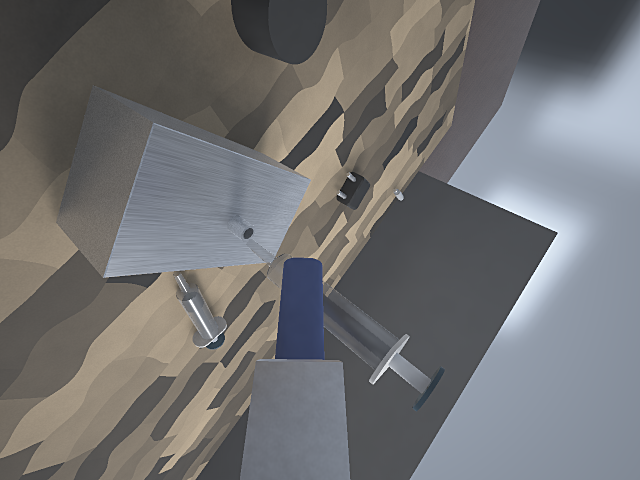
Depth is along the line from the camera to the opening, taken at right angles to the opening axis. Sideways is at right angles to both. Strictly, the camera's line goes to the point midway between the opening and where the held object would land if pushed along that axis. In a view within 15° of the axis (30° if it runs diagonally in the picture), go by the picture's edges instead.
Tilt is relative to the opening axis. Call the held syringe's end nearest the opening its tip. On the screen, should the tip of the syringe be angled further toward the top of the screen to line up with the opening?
No
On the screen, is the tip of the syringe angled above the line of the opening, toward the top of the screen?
Yes
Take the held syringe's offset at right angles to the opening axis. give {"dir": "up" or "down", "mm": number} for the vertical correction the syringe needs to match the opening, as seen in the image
{"dir": "up", "mm": 3}
